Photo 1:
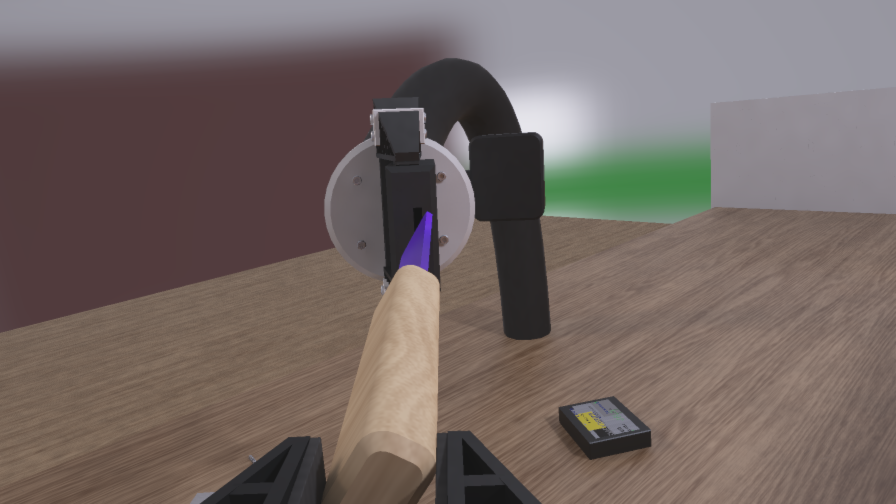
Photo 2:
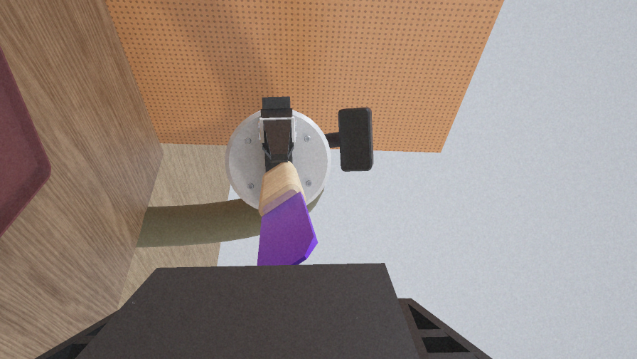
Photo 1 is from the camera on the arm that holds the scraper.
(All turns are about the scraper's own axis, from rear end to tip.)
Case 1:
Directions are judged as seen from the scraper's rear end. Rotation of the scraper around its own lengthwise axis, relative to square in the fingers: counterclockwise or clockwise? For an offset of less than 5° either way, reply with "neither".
clockwise
